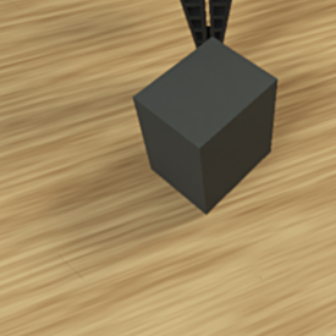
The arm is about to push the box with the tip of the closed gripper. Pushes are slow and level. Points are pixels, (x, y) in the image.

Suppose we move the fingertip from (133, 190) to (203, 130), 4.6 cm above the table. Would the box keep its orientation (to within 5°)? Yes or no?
Yes
